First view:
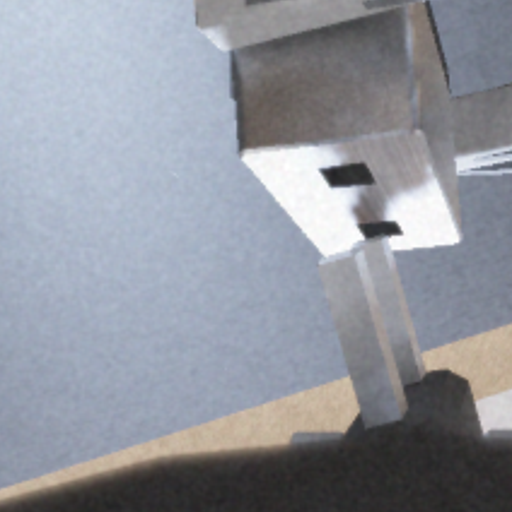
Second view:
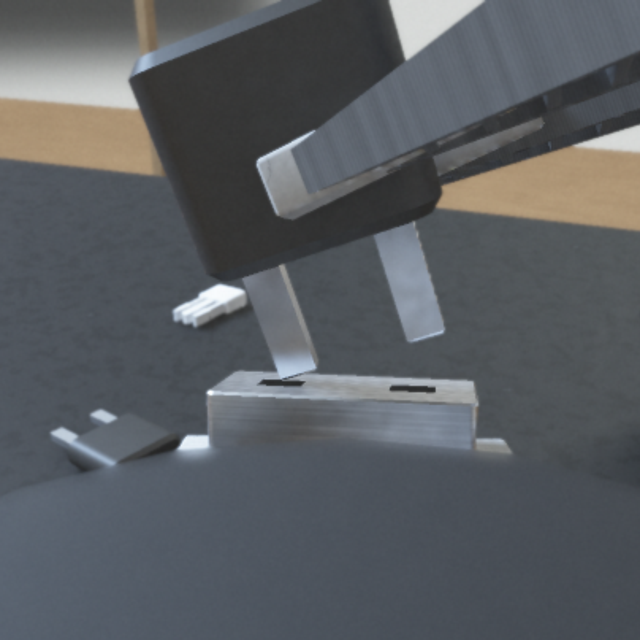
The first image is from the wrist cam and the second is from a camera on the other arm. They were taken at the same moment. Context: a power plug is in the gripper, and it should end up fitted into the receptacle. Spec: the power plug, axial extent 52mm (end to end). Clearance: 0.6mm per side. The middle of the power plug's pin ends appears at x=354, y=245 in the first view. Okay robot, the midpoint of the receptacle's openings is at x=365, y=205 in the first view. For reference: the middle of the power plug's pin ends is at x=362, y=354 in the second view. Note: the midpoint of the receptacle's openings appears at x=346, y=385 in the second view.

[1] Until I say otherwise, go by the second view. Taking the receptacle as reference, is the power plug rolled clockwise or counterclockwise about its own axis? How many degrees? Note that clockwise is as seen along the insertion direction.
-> counterclockwise, 1.4°
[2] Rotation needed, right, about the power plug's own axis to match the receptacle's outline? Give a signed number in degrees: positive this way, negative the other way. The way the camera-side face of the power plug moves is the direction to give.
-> -1.4
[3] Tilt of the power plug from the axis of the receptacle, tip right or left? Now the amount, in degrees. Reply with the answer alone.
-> right, 19.5°
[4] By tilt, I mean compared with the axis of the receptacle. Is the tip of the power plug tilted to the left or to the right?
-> The tip is tilted to the right.
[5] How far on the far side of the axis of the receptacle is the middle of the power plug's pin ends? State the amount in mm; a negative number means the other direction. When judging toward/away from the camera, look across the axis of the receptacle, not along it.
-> 0.9
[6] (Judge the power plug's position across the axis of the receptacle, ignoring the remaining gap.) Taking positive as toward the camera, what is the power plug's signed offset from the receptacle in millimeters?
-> -0.9 mm
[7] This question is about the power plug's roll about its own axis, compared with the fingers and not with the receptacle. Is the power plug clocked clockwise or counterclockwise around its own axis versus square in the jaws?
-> counterclockwise
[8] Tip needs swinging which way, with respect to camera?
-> Toward the camera.
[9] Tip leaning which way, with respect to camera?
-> Away from the camera.
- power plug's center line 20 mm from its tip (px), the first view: x=402, y=411
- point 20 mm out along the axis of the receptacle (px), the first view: x=377, y=375
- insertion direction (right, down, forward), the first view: [-0.07, -0.99, 0.12]
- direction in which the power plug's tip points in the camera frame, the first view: [-0.27, -0.95, -0.18]
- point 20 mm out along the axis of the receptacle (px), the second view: x=348, y=263
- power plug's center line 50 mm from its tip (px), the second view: x=254, y=36
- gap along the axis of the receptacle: 5.3 mm
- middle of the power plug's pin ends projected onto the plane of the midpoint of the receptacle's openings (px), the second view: x=362, y=385
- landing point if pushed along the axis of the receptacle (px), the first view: x=351, y=200
